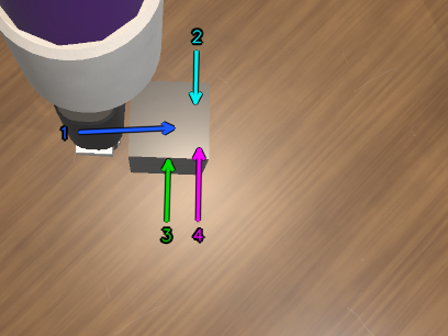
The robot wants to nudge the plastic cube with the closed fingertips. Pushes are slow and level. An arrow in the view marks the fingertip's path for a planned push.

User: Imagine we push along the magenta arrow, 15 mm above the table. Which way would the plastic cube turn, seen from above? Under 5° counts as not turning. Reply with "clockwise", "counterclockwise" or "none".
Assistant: counterclockwise
